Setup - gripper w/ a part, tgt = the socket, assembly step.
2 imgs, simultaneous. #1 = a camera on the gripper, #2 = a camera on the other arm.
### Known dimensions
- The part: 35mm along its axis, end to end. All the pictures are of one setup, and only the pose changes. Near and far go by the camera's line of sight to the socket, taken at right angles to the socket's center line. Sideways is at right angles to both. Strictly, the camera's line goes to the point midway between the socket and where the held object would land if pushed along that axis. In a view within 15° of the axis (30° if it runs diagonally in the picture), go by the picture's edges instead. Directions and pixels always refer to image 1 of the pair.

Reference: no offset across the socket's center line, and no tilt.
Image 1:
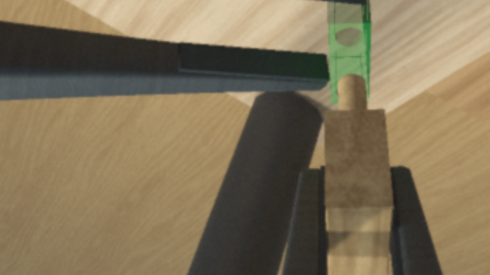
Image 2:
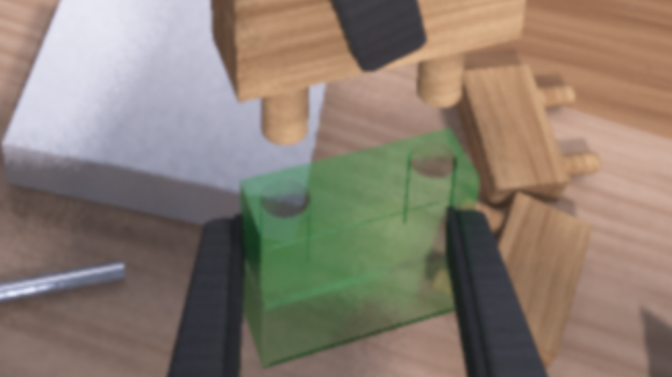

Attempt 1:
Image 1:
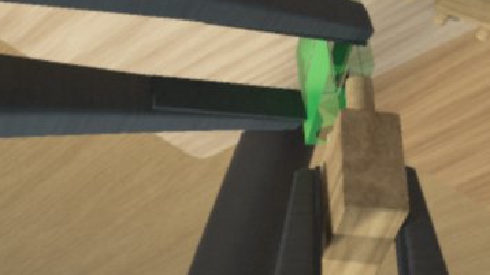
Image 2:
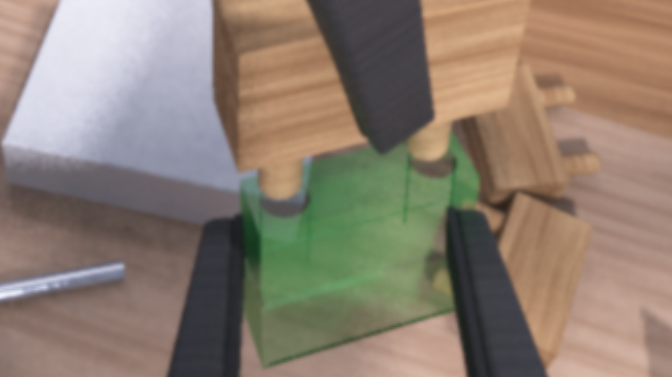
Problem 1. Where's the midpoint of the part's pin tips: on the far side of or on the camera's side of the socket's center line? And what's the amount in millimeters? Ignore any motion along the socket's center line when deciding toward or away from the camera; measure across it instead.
far side, 1 mm
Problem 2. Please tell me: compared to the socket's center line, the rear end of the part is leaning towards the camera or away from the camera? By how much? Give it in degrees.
towards, 2°
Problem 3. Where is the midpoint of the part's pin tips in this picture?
(349, 109)

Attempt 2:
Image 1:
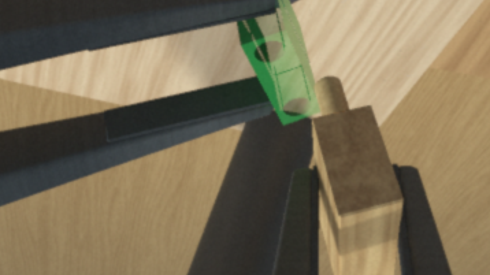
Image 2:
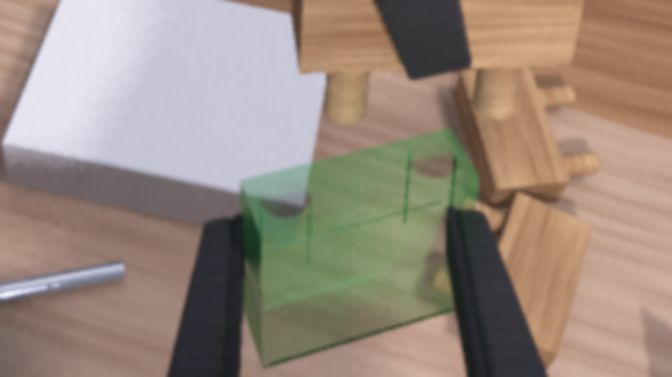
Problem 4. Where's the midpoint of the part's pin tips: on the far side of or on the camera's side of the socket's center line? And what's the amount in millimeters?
far side, 11 mm
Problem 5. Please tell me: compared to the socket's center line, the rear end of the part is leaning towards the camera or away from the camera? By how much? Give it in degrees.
away, 2°
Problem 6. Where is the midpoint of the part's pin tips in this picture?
(327, 110)

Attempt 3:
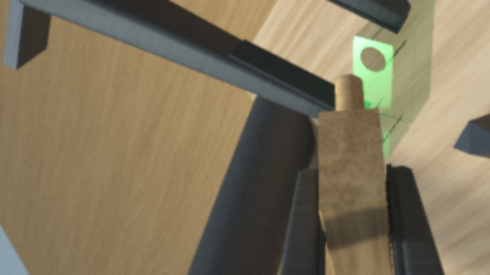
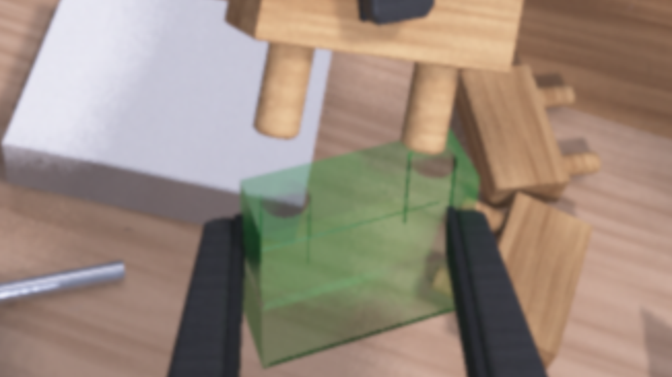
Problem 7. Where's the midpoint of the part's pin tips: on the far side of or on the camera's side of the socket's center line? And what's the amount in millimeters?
camera's side, 1 mm
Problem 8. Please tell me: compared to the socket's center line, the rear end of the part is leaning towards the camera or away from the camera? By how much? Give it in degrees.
away, 5°
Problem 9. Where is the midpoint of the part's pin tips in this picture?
(352, 109)

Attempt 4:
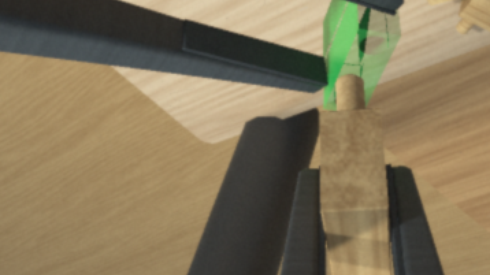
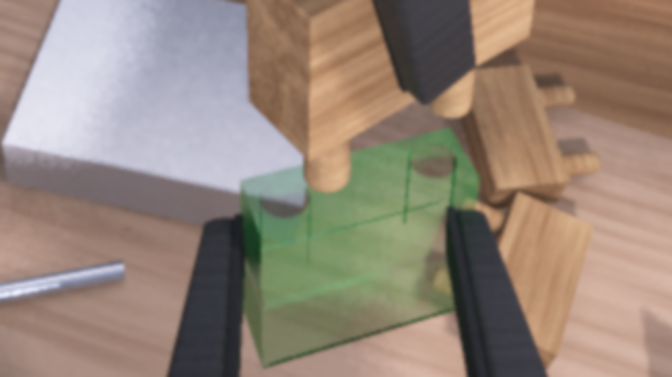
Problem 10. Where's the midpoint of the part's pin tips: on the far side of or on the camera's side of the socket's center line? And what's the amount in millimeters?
far side, 3 mm
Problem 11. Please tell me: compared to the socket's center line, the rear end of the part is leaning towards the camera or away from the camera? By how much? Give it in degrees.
0°
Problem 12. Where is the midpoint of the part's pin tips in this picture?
(352, 109)

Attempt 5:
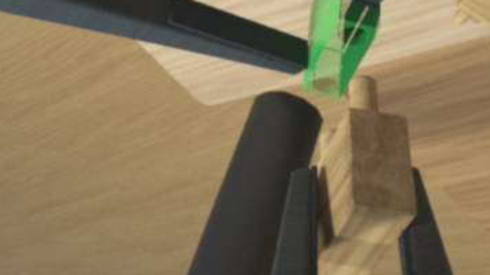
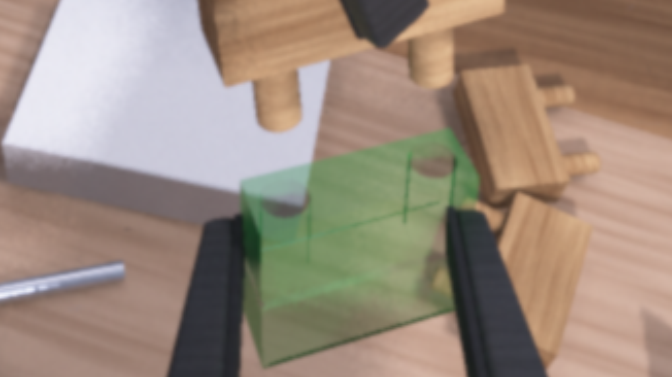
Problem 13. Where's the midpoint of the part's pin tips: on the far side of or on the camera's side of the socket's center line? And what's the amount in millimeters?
far side, 1 mm
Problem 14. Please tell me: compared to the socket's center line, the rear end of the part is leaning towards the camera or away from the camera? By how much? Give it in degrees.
towards, 2°
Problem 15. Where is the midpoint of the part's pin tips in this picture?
(347, 109)
